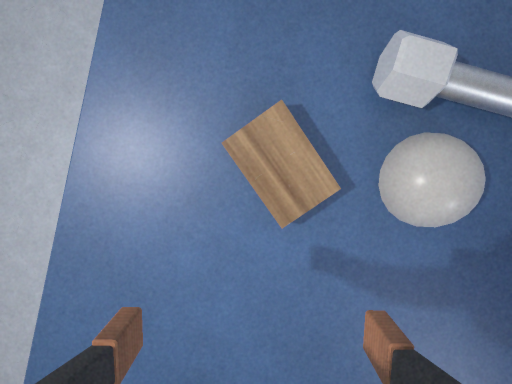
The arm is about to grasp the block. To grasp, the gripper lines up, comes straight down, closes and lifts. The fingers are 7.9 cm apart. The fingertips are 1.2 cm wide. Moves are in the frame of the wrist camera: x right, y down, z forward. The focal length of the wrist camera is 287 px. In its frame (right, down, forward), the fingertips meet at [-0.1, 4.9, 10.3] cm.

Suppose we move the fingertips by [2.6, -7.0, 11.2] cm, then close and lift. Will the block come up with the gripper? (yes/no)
no

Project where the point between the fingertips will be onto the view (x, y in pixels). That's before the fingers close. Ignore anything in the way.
[290, 164]

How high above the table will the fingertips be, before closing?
1.2 cm

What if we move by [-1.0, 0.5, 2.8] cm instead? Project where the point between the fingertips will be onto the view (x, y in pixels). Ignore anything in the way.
[231, 310]

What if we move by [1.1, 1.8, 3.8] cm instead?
[277, 327]
